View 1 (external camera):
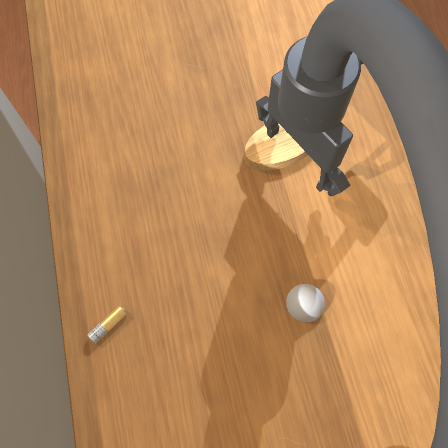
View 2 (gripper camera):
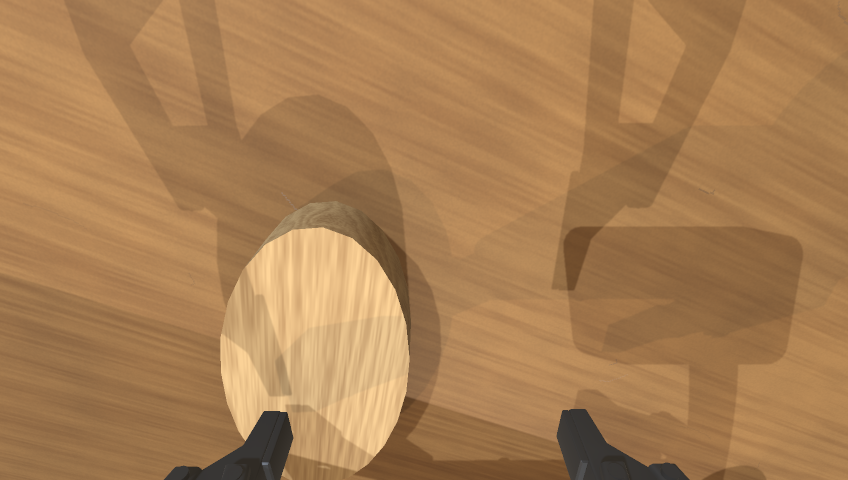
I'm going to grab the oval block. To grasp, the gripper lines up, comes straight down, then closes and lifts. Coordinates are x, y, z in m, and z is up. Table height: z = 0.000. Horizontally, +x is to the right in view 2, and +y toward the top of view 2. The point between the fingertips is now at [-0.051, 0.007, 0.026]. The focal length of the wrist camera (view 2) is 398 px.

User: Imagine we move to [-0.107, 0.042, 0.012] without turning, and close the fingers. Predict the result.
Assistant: A finger hits the oval block on the way in.
